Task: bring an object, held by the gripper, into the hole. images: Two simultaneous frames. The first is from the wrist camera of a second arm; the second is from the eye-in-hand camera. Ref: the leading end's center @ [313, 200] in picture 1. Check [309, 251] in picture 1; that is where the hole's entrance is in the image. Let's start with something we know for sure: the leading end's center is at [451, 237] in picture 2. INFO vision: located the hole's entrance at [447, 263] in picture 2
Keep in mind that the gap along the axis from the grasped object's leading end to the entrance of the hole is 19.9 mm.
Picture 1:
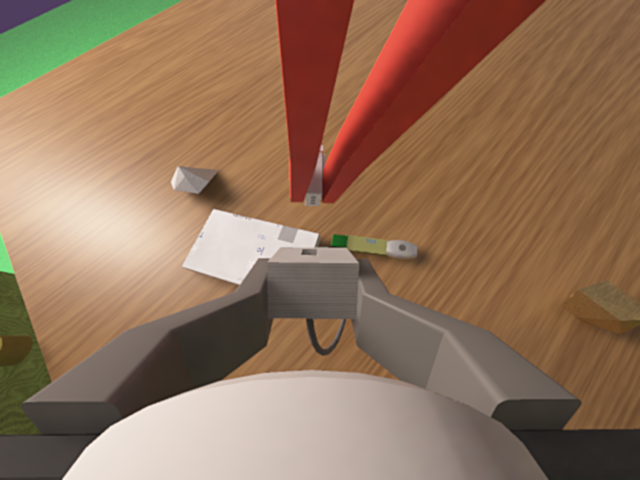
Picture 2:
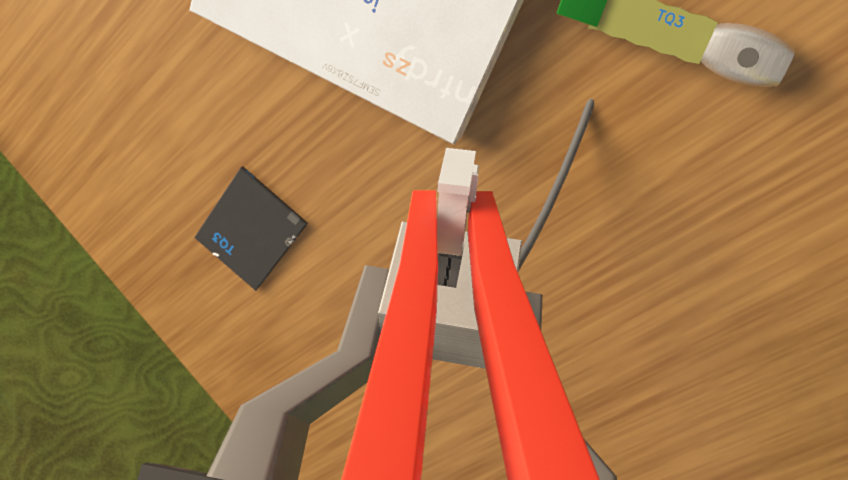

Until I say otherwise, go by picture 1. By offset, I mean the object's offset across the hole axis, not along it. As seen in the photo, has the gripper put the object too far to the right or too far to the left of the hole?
It has put it too far to the right.
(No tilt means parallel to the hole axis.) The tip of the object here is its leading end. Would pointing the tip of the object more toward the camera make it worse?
Yes
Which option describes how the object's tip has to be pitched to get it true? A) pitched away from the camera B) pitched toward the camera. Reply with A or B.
A
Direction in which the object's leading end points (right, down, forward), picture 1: [0.00, 0.98, -0.18]
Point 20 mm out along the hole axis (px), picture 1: [310, 200]
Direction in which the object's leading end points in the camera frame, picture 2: [-0.05, 0.80, 0.60]
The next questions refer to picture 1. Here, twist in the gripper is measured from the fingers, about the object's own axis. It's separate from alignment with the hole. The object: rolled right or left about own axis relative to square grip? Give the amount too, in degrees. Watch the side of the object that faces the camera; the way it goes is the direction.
Left, 7.8°
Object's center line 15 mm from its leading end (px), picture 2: [456, 176]
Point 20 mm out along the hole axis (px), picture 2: [450, 213]
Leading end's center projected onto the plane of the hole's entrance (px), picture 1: [312, 255]
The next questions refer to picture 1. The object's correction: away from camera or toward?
Away from the camera.
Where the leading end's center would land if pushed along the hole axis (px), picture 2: [448, 286]
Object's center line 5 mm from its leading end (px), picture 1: [313, 187]
